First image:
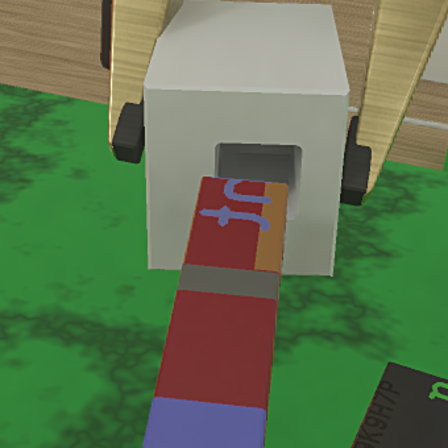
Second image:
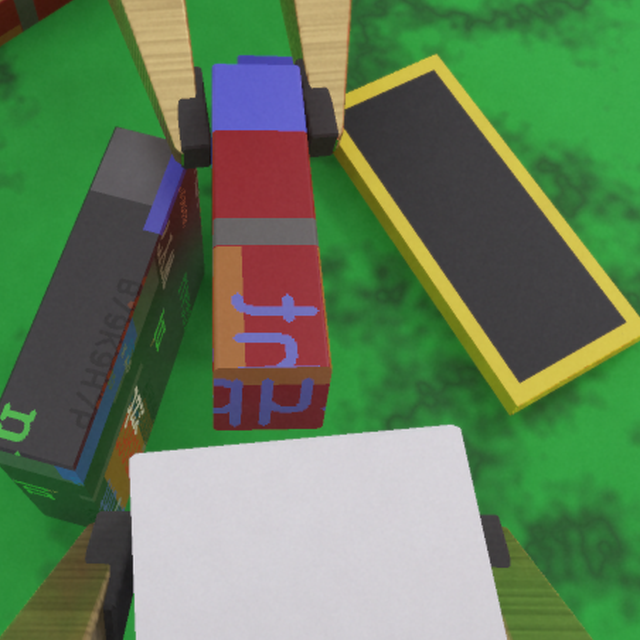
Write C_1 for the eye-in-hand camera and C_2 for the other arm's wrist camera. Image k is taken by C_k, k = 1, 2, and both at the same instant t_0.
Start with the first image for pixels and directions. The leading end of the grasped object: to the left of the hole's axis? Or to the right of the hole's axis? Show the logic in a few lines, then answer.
Tip at (243, 212), hole at (257, 182)
Gap along the axis ≈ 13.5 mm
Pushed straight in, it lands at (244, 181)
Its miss has a component of 12.3 px to the left
Scale that way ≈ 4.47 px/mm
Offset = 12.3 / 4.47 = 2.8 mm
Answer: Left

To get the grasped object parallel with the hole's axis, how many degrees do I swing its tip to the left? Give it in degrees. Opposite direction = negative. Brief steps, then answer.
Tip at (243, 212)
50 mm back along its center line: (212, 414)
If it were straight, that would be at (237, 373)
The difference has a component of 25.0 px to the left
At about 6.1 px/mm, that's 25.0 / 6.1 = 4.1 mm
Its tail end leans asin(4.1 / 50) = 5° that way, so its tip points to the right
Answer: 5

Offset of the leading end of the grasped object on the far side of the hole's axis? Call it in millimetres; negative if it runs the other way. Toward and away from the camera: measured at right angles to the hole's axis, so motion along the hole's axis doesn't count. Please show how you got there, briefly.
The first image: tip at (243, 212), hole at (257, 182)
The second image: tip at (270, 399), hole at (262, 487)
Let g be the gap along the axis, d the offset away from the first image's camera, and s the offset to the right in the first image
s ≈ -2.8 mm
In the first image it looks 6.3 mm out along the axis: 0.49 g + 0.87 d + 0.01 s = 6.3
In the second image it looks 13.1 mm out along the axis: 0.97 g - 0.26 d + 0.03 s = 13.1
Solving: g = 13.5 mm, d = -0.3 mm
Answer: -0.3

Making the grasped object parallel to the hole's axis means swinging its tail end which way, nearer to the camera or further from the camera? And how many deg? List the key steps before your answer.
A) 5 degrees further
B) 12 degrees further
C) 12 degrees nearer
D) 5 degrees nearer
Tip at (243, 212)
50 mm back along its center line: (212, 414)
If it were straight, that would be at (237, 373)
The difference has a component of 48.0 px further from the camera
At about 4.65 px/mm, that's 48.0 / 4.65 = 10.3 mm
Its tail end leans asin(10.3 / 50) = 12° that way, so its tip points nearer to the camera
Answer: C
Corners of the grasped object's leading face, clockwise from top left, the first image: (200, 175), (289, 183), (284, 246), (201, 238)
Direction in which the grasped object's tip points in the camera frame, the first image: [0.12, -0.63, 0.76]
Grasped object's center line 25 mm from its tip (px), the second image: (264, 278)
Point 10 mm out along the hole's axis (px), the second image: (255, 423)
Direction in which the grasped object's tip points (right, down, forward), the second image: [0.06, 0.73, -0.68]
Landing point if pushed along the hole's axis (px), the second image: (280, 484)
